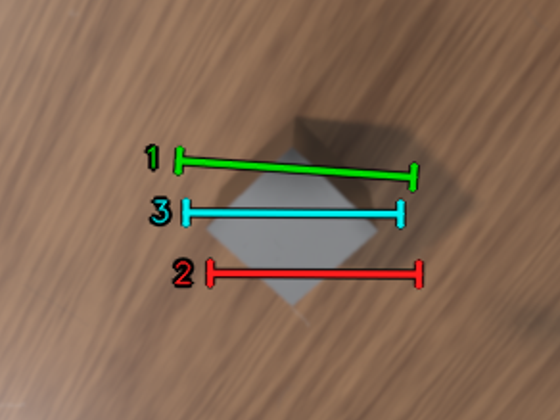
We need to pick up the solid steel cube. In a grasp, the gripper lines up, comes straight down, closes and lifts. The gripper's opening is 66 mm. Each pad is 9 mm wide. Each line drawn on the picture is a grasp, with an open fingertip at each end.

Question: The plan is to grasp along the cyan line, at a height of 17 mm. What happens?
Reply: It's held firmly, and lifts cleanly.
